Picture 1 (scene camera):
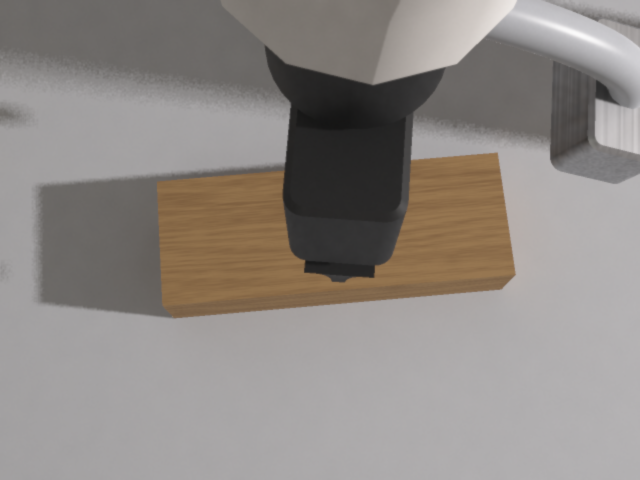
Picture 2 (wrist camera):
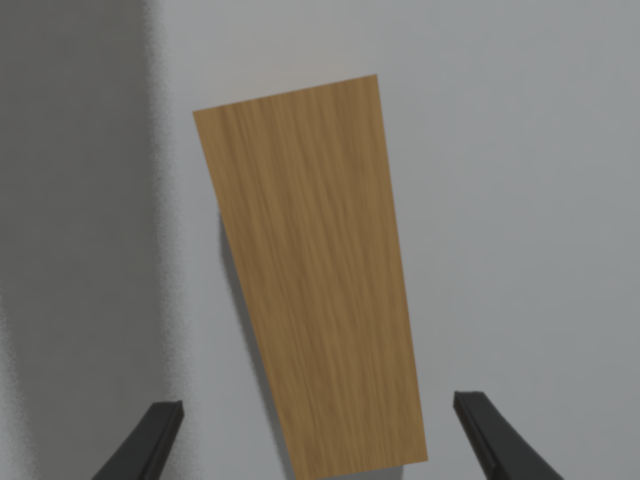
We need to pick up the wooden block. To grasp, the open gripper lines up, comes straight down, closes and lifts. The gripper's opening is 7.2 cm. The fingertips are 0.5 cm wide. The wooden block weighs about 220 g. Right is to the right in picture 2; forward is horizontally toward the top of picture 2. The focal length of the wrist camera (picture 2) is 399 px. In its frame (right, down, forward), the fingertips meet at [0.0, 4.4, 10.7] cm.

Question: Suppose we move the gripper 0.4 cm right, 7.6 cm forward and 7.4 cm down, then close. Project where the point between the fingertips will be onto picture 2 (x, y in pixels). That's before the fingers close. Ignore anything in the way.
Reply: [325, 103]

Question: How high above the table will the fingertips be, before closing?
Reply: 1.5 cm

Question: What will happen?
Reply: A finger hits the wooden block on the way in.

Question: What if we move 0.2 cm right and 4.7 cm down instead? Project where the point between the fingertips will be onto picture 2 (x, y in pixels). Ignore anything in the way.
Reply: [322, 314]

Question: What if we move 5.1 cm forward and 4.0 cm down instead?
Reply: [316, 185]

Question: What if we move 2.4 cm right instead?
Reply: [407, 401]

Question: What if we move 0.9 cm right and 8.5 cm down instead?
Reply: [335, 273]
